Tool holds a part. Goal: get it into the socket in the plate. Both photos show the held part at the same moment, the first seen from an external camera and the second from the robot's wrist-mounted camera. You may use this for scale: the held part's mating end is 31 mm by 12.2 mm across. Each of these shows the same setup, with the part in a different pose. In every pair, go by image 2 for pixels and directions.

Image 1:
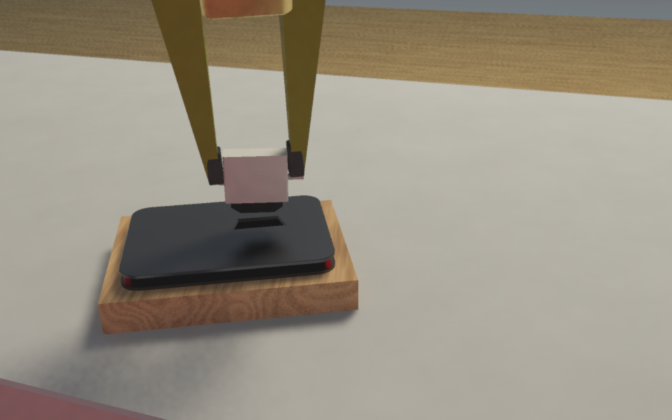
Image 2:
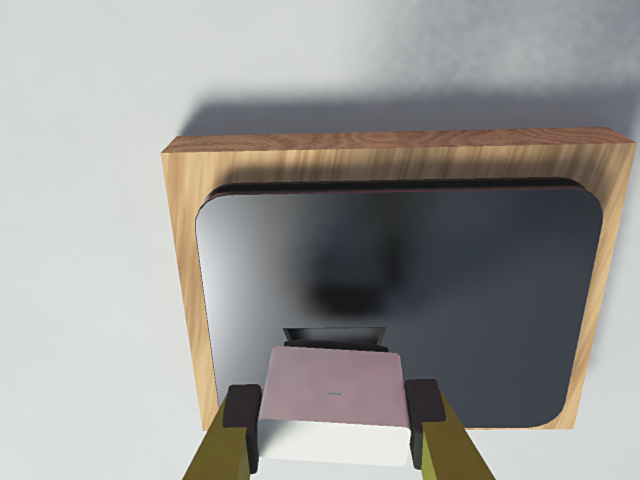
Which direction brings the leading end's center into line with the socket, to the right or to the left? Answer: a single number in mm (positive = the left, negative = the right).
0.1
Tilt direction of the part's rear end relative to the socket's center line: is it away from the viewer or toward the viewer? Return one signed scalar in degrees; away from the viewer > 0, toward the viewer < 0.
-0.1
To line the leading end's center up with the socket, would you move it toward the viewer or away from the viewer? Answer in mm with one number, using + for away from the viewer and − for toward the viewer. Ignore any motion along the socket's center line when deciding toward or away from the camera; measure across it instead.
6.4
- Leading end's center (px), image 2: (335, 351)
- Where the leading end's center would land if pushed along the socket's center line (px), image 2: (335, 330)

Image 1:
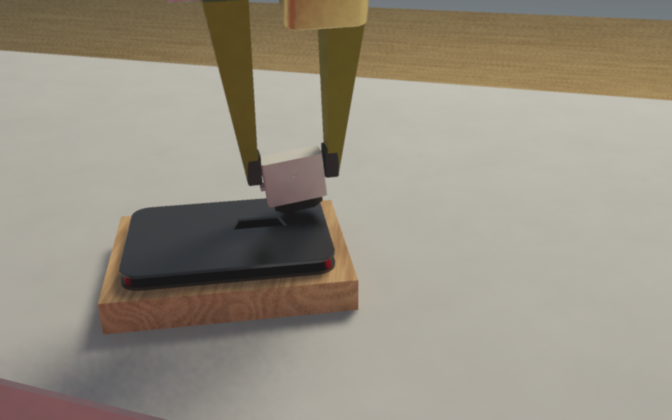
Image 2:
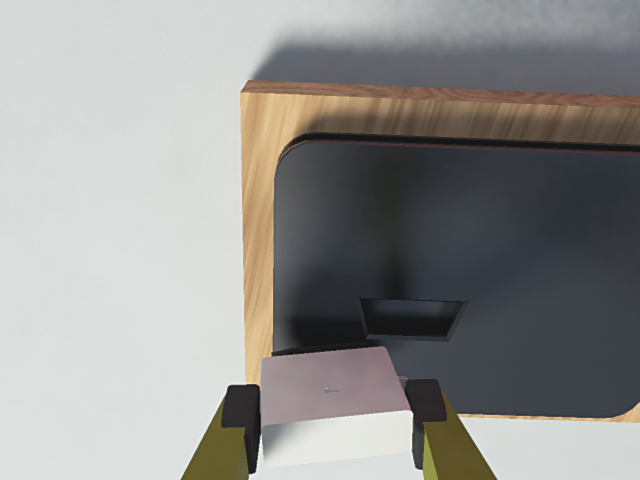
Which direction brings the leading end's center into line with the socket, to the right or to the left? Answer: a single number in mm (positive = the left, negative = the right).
-28.4
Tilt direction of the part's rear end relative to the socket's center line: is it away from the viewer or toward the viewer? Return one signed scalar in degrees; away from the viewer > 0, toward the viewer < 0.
-3.7
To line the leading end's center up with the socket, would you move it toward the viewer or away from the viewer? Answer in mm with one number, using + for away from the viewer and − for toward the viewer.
-8.0
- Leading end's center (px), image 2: (321, 356)
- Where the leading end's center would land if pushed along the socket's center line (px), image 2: (321, 352)

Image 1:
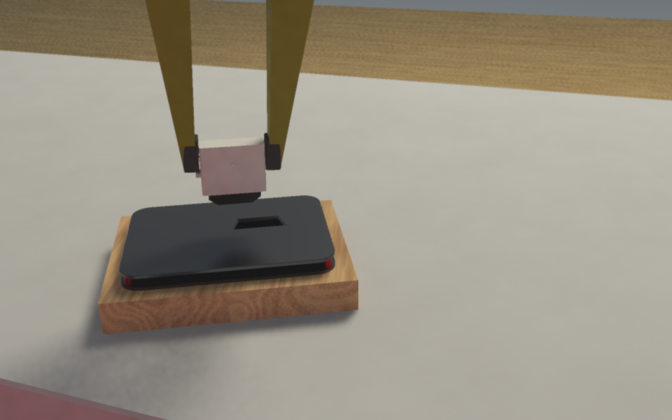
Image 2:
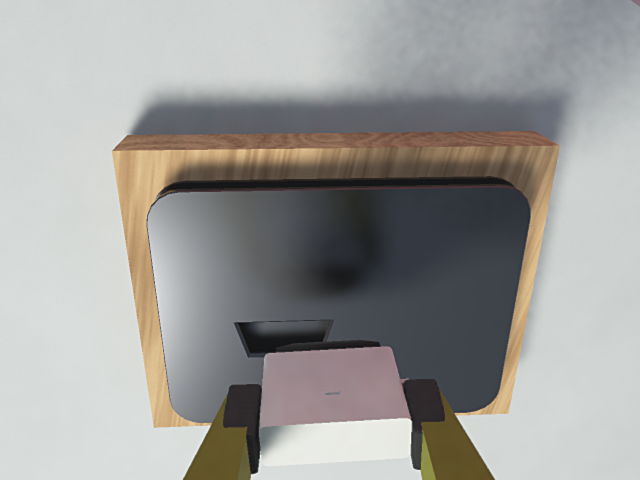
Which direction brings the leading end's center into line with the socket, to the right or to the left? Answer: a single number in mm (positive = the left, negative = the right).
13.7
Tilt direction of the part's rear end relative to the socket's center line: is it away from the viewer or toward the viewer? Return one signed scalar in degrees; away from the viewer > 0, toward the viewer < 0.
-0.1
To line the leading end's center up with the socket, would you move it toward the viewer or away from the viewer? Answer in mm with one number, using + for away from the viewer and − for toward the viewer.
7.2
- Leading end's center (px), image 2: (327, 352)
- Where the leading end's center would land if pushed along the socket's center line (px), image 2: (323, 318)
